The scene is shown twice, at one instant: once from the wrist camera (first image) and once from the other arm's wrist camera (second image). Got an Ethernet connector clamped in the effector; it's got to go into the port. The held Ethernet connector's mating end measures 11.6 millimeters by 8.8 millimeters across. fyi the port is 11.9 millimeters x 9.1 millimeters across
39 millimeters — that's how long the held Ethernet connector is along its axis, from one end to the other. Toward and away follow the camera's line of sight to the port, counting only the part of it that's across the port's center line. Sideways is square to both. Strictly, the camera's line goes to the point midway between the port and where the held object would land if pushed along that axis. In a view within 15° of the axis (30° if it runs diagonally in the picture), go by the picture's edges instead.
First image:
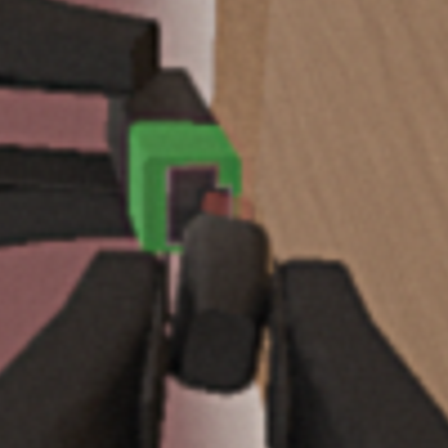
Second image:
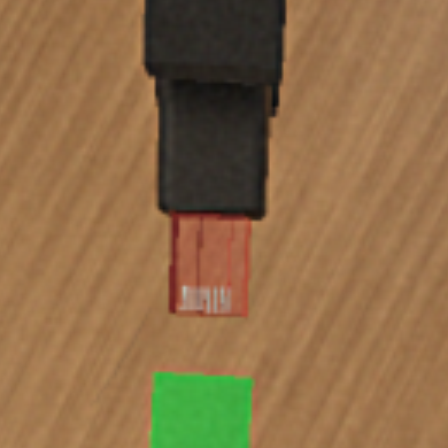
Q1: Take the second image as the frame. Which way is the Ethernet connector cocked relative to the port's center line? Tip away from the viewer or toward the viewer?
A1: away
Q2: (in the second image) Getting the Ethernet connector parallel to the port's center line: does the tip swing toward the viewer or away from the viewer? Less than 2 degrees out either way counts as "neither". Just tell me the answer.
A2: toward
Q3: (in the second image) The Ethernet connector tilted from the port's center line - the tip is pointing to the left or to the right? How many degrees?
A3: 1 degree right
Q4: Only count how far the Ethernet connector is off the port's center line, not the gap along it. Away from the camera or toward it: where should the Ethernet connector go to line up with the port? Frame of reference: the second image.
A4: Toward it
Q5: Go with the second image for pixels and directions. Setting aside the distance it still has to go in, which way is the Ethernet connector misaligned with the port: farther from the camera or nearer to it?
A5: Farther
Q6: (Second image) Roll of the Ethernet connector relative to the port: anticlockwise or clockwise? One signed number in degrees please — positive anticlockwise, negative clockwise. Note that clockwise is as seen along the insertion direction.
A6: -7
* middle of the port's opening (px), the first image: (192, 205)
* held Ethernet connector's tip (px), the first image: (223, 233)
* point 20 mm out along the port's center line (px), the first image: (215, 257)
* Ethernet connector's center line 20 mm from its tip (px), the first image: (220, 288)
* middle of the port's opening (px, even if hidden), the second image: (204, 383)
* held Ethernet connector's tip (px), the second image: (208, 315)
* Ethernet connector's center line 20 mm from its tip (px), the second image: (212, 180)
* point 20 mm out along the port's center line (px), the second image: (210, 253)
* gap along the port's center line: 11.1 mm
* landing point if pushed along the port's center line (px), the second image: (205, 386)
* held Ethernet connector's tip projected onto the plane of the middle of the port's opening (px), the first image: (209, 205)
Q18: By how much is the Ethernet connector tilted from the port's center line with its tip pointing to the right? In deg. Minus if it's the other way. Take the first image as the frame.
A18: 10
